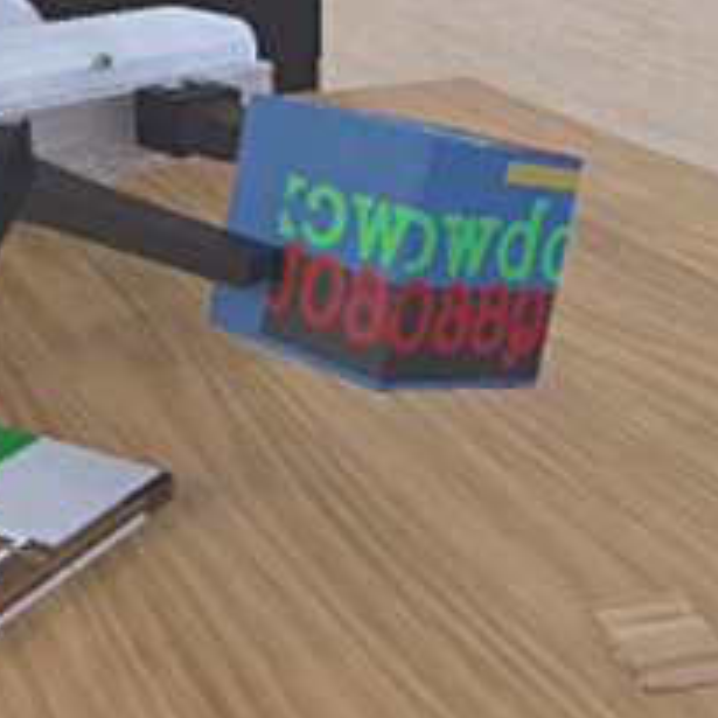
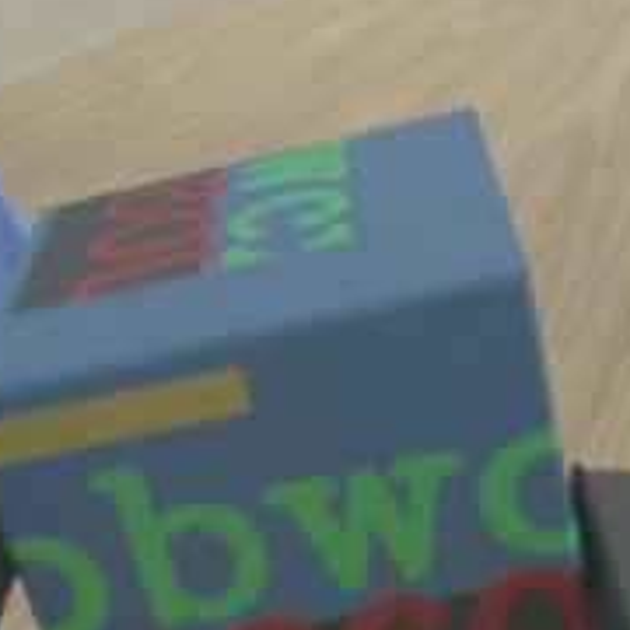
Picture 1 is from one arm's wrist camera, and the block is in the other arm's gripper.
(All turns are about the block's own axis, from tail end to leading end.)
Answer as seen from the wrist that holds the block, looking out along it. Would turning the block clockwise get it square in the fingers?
Yes
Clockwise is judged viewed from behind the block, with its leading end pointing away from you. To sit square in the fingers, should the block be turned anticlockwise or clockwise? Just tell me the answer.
Clockwise
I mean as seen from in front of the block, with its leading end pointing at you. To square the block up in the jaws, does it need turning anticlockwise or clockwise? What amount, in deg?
Anticlockwise, 16°
